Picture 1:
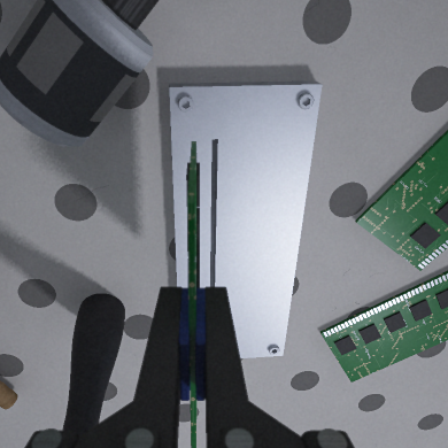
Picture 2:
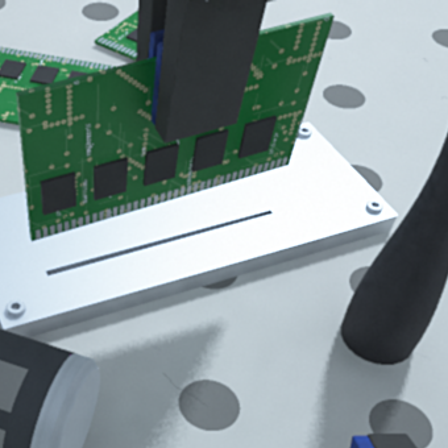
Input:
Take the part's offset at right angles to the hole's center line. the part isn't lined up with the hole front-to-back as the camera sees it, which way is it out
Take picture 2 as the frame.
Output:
forward, toward the camera
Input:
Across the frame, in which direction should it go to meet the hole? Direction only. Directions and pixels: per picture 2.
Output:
right
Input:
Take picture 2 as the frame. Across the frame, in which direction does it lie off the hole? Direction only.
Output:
left
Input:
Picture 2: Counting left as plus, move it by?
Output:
-1.6 mm
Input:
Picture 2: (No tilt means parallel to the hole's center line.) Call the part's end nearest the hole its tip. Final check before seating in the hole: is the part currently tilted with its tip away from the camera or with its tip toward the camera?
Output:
It is tilted with its tip 6° away from the camera.
